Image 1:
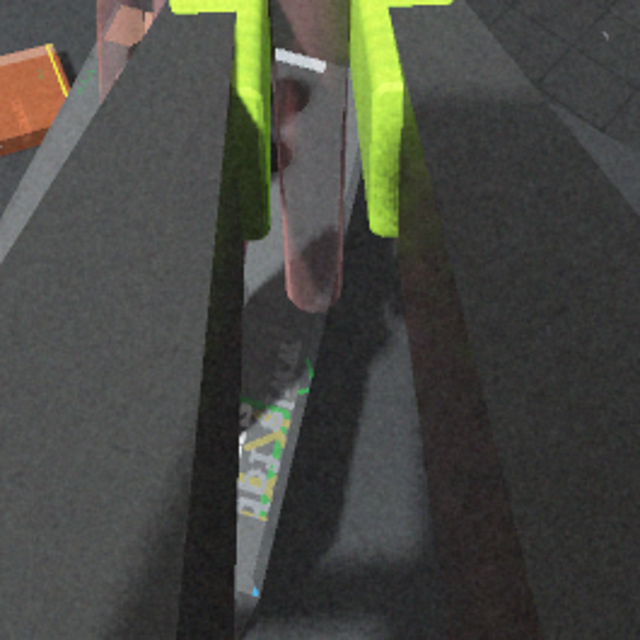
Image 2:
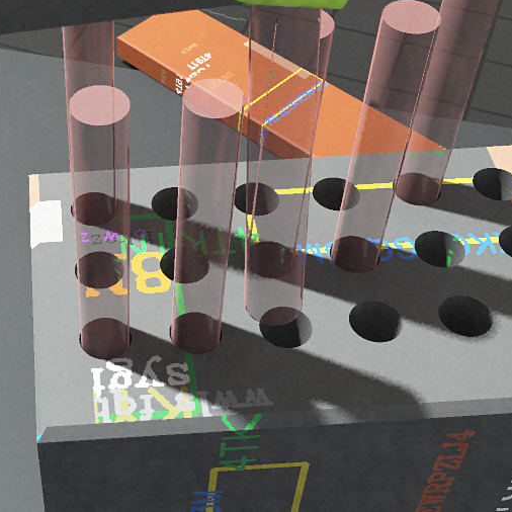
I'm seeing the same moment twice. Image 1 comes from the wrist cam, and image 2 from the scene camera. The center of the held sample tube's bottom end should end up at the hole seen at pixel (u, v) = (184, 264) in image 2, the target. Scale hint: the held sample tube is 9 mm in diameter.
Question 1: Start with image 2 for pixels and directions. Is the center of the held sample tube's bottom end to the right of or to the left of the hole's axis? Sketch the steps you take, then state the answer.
Leading end at (272, 307), hole at (184, 264)
Gap along the axis ≈ 25.8 mm
Pushed straight in, it lands at (257, 400)
Its miss has a component of 86.7 px to the right
Scale that way ≈ 5.47 px/mm
Offset = 86.7 / 5.47 = 15.9 mm
=> Right

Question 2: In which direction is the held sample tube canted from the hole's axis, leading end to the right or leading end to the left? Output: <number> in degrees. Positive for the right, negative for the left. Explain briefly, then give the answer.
Leading end at (272, 307)
50 mm back along its center line: (285, 17)
If it were straight, that would be at (314, 49)
The difference has a component of 30.8 px to the left
At about 8.2 px/mm, that's 30.8 / 8.2 = 3.8 mm
Its back end leans asin(3.8 / 50) = 4° that way, so its leading end points to the right
=> 4

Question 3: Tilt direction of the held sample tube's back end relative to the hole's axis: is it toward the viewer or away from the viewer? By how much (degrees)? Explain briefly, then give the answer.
If it were straight, the held sample tube would be seen about 39° from end-on
It's seen about 47° from end-on
Its back end leans 47 - 39 = 8° away from the viewer, so its leading end points toward the viewer
=> Away, 8°

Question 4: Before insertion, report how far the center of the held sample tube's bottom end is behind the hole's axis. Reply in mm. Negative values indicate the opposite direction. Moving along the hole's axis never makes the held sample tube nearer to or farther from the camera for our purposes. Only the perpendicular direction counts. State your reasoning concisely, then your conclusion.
Image 2: leading end at (272, 307), hole at (184, 264)
Image 1: leading end at (313, 288), hole at (108, 347)
Let g be the gap along the axis, d the offset away from image 2's camera, and s the offset to the right in image 2
s ≈ 15.8 mm
In image 2 it looks -5.8 mm out along the axis: 0.66 g + 0.75 d - 0.04 s = -5.8
In image 1 it looks 33.1 mm across the axis (right is positive): -0.81 d + 0.59 s = 33.1
Solving: g = 25.5 mm, d = -29.4 mm
=> -29.4
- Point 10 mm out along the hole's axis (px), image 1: (107, 323)
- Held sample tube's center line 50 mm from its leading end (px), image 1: (310, 99)
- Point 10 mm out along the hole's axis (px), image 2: (186, 229)
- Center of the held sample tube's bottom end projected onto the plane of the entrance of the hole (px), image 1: (292, 353)

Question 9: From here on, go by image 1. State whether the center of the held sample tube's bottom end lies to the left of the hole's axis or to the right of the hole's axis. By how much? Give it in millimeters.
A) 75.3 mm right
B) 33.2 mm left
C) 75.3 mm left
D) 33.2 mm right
D

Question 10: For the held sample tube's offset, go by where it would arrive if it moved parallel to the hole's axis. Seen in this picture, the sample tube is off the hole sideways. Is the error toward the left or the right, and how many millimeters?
Toward the right, 33.2 mm

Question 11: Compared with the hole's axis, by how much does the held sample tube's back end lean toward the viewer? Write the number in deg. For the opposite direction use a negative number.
1
